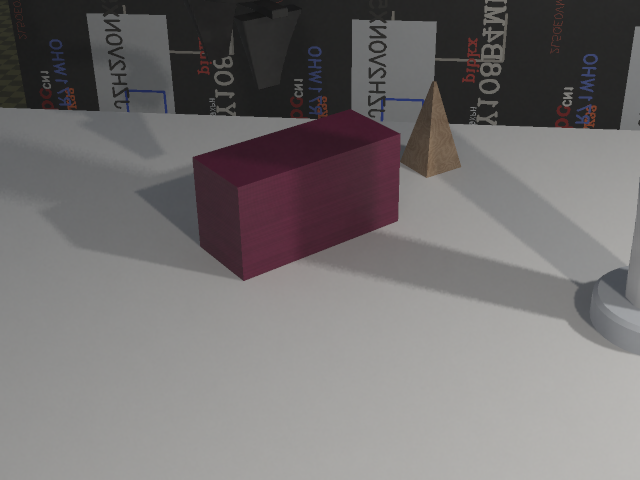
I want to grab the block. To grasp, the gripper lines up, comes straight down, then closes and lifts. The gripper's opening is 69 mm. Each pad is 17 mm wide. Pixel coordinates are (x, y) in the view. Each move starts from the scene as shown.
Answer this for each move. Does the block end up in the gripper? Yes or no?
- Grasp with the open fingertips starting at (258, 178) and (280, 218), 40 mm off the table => No
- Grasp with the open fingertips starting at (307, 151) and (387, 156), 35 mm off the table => No
